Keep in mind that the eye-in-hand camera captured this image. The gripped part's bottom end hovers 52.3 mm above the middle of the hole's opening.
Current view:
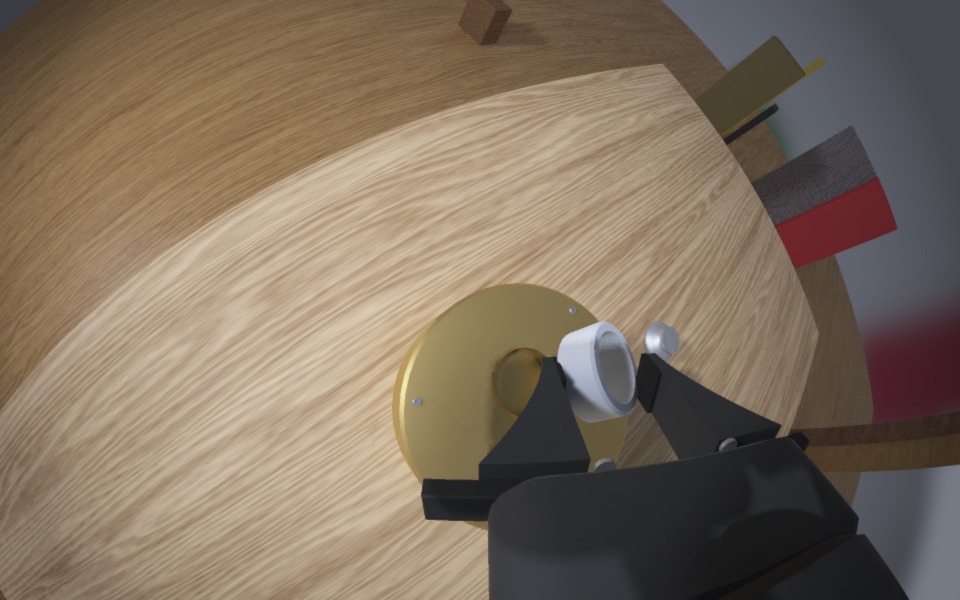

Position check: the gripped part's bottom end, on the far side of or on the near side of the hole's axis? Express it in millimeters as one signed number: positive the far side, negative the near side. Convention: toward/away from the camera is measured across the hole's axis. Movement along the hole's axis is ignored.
-2
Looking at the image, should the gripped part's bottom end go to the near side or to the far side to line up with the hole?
far side
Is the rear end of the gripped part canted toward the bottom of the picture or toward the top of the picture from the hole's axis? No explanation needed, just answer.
up
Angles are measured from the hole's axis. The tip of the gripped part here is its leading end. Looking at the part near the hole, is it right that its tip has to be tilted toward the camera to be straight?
No
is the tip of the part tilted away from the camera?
no
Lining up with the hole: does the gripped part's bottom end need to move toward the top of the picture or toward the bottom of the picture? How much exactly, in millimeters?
0 mm
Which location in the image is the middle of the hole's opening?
(528, 382)
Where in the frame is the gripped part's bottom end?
(585, 376)
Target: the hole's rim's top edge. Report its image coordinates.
(526, 347)
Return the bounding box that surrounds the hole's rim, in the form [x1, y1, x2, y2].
[495, 347, 558, 416]
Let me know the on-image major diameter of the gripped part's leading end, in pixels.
92 px
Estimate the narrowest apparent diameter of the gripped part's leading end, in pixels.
47 px
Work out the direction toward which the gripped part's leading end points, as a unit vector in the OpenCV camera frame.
[-0.66, 0.36, 0.66]
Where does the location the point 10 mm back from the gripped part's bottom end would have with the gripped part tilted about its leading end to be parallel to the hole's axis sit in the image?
(601, 375)
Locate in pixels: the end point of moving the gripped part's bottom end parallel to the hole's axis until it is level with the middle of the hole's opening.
(525, 381)
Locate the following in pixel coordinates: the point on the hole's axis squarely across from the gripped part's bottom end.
(588, 377)
